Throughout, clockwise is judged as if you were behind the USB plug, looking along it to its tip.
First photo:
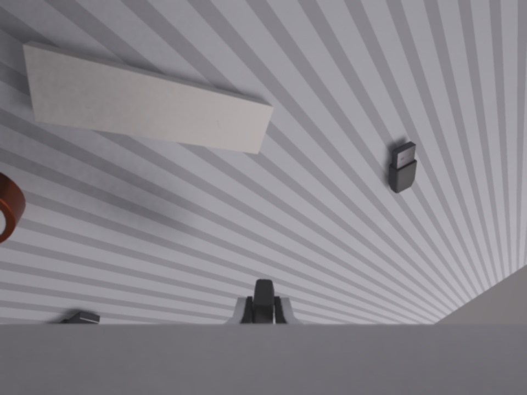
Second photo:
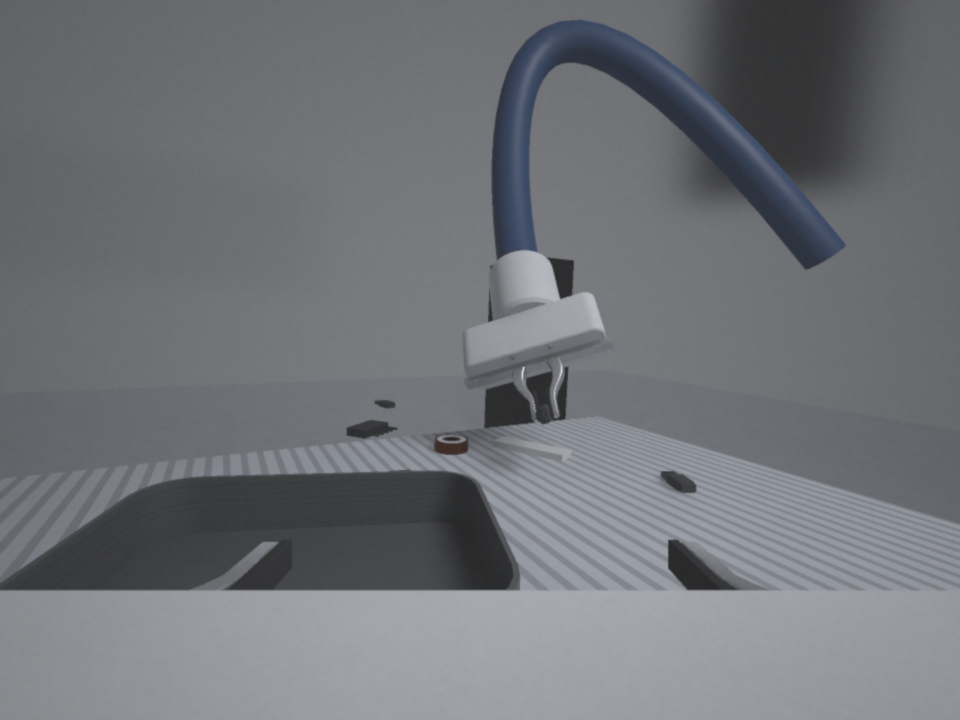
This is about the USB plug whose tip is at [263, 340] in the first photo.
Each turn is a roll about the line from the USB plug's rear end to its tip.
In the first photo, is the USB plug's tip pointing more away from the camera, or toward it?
Away
